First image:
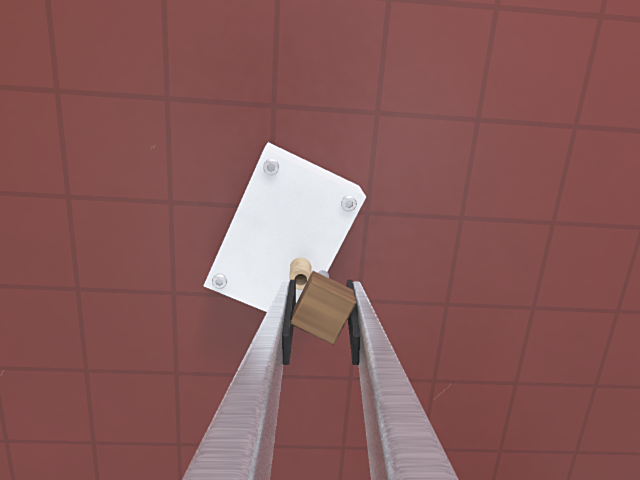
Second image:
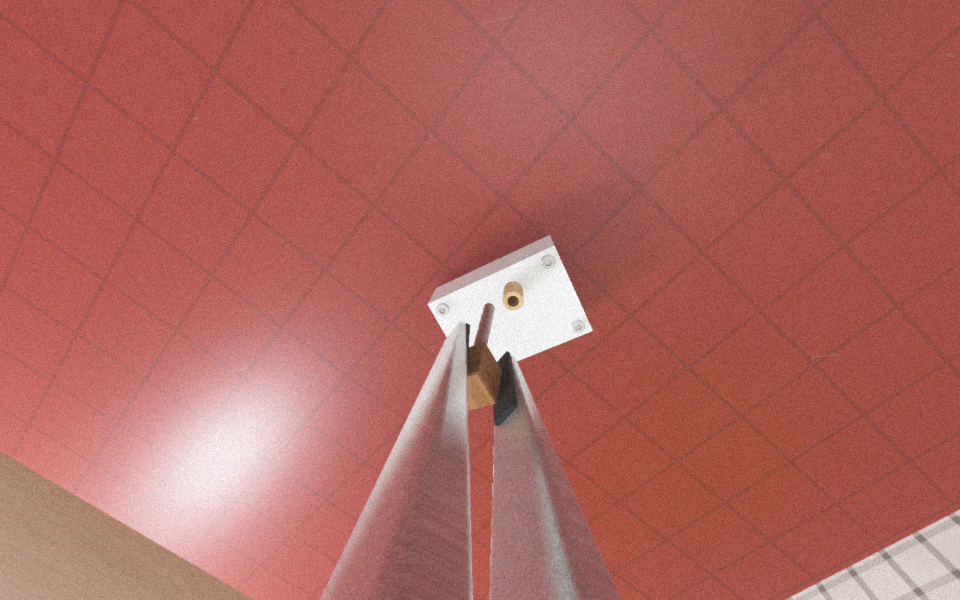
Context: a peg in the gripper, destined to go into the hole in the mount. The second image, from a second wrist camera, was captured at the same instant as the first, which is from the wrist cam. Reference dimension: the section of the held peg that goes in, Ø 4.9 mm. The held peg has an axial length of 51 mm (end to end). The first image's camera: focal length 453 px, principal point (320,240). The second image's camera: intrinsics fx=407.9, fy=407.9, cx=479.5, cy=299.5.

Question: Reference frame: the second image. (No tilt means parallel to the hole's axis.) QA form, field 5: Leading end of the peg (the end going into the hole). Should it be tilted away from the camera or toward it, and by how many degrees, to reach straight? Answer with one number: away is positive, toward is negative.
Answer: 11°
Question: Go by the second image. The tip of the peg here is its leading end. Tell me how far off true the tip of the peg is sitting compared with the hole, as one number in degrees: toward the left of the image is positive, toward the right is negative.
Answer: -4°
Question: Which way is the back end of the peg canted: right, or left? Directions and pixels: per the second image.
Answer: It's canted left.
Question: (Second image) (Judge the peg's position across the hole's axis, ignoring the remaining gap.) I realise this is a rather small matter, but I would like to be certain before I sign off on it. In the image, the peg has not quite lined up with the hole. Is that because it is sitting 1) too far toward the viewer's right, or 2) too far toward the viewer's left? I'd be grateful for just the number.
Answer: 2
